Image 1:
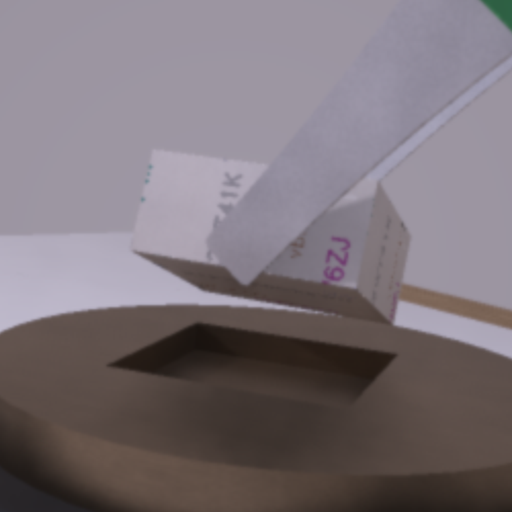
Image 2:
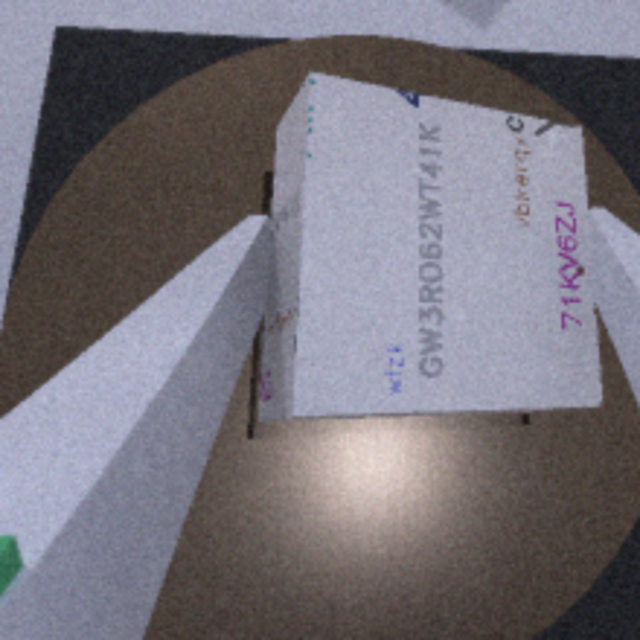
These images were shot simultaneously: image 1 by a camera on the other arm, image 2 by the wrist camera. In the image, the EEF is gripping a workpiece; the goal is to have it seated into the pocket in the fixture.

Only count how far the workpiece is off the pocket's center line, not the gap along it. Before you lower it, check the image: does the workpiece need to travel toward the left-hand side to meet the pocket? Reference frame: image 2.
Yes
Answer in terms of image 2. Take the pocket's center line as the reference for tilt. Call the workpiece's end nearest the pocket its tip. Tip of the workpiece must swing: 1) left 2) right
2
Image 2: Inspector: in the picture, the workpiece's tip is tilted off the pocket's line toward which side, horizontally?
Left
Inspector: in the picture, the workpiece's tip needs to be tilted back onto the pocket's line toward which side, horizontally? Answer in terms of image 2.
Right
